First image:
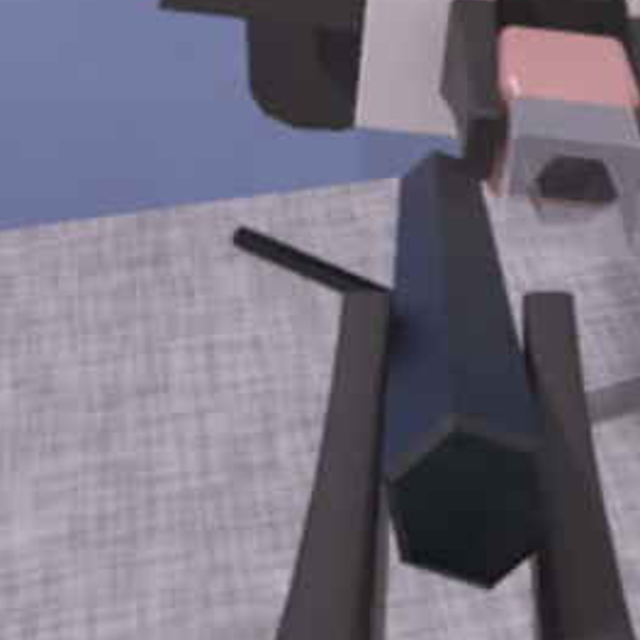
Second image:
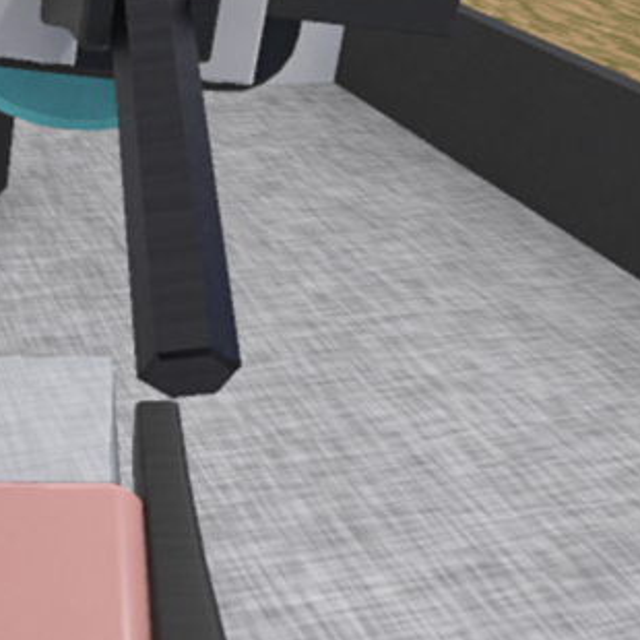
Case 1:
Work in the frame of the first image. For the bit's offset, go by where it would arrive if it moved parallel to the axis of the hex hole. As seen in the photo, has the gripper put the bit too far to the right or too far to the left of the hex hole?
It has put it too far to the left.
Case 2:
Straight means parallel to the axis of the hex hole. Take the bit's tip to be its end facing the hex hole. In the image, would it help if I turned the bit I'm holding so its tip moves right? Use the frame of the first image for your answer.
Yes
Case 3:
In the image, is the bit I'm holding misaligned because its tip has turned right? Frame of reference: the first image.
No
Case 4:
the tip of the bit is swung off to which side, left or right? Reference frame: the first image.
left
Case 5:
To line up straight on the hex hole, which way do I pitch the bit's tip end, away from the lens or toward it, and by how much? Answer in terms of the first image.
Toward the lens, 12°
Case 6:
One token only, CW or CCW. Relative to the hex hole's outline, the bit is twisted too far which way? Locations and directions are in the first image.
CW
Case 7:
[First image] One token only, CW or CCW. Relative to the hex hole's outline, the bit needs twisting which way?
CCW
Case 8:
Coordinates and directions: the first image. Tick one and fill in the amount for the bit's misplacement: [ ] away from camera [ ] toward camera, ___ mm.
Toward camera, 3 mm
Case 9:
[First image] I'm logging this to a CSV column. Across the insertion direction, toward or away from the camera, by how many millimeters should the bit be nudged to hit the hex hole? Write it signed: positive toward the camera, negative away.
-3
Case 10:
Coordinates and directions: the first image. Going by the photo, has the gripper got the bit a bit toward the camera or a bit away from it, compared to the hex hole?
A bit toward the camera, 3 mm.
